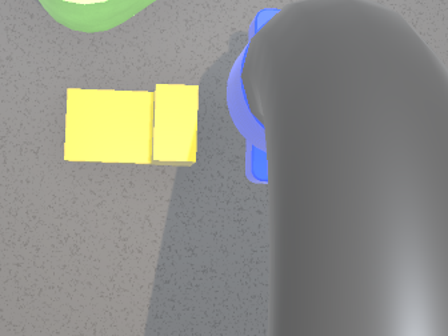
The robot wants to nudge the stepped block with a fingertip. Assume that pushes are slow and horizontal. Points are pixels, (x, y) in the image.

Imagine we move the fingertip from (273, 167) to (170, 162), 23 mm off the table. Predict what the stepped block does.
It slides, and turns clockwise by about 15° (seen from above).
